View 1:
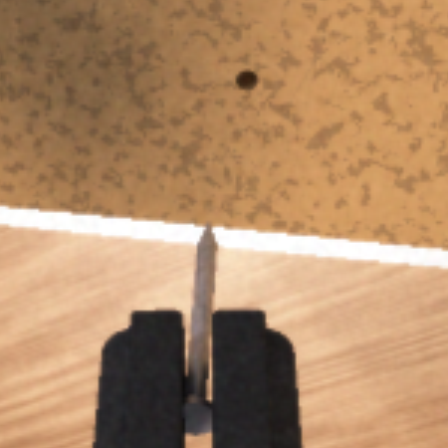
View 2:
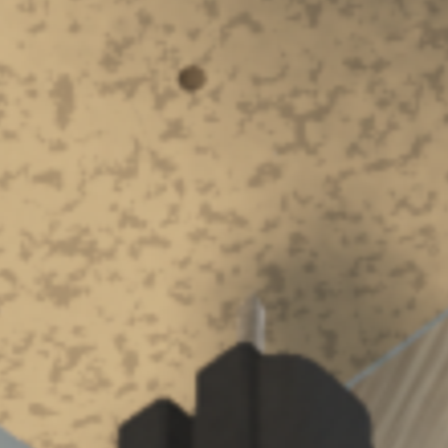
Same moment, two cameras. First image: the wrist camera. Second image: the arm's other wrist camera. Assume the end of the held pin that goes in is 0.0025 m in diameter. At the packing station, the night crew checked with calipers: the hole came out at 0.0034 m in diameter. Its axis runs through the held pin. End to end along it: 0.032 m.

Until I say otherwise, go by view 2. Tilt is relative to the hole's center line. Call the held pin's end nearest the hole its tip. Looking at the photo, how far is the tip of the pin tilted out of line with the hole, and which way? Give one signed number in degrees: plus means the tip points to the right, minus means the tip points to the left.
9°
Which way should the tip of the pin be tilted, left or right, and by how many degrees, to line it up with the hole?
Left, 9 degrees
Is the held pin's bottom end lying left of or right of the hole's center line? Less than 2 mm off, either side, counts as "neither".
neither
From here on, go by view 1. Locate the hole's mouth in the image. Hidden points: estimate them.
(247, 80)
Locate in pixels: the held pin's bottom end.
(209, 222)
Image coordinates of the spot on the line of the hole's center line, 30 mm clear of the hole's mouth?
(224, 176)
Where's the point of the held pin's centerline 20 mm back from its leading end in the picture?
(199, 340)
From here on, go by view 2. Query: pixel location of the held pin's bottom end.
(252, 292)
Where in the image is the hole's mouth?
(192, 78)
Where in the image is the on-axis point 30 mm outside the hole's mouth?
(229, 224)
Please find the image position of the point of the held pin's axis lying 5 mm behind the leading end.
(250, 319)
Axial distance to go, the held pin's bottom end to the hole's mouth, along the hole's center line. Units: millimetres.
42.0 mm
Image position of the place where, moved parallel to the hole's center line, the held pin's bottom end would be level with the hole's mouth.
(196, 76)
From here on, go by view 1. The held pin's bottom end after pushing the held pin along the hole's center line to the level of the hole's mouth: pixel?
(243, 79)
